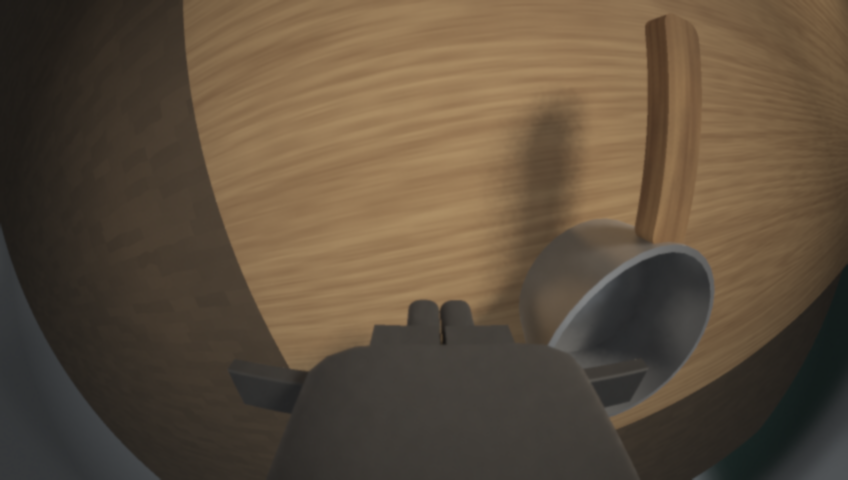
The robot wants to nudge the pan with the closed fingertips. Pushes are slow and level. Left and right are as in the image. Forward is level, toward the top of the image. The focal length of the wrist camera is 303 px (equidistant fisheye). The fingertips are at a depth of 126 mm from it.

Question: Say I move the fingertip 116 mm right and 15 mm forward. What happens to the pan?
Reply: It slides, and turns clockwise by about 45° (seen from above).

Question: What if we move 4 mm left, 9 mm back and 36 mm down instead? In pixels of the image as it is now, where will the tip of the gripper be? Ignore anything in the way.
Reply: (428, 286)

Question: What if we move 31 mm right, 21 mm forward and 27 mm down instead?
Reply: (502, 239)

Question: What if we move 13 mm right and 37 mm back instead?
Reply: (463, 369)

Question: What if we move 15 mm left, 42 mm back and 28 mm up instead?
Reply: (404, 421)

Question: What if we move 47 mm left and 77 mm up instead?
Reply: (261, 461)

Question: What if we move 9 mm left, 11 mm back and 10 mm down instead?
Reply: (418, 315)

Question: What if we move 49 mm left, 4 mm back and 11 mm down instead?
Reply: (335, 300)
